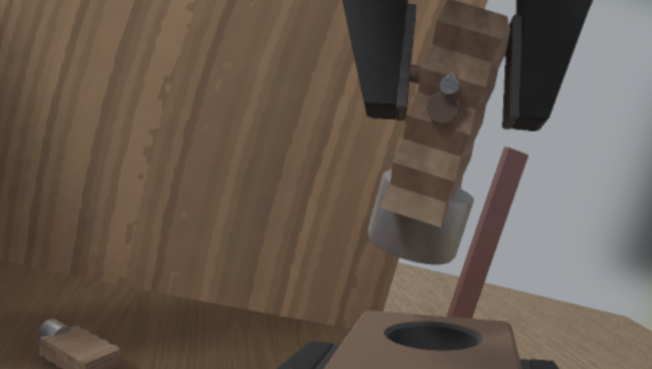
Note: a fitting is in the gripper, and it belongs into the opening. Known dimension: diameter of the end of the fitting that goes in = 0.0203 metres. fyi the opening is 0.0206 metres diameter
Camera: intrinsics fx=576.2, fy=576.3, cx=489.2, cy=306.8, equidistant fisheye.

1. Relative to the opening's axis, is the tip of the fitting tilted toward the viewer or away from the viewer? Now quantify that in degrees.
10° away

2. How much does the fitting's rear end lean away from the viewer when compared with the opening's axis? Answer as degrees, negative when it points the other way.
-10

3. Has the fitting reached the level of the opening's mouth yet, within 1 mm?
No

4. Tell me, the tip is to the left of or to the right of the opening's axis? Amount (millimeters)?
6.2 mm left

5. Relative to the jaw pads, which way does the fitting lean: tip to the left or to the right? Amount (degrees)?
12° left

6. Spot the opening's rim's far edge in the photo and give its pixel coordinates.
(433, 322)

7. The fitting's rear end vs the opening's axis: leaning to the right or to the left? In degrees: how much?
12° right

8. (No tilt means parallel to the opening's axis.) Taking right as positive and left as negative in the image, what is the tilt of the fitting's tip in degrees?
-12°

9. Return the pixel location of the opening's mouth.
(433, 334)

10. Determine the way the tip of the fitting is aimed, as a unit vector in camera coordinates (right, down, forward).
[-0.31, 0.88, 0.37]

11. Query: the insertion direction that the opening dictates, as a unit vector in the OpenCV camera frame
[-0.09, 0.97, 0.24]

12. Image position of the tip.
(411, 246)

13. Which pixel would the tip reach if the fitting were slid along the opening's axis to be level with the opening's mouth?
(406, 331)

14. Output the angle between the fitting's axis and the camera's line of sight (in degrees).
72

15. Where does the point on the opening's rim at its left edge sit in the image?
(388, 332)
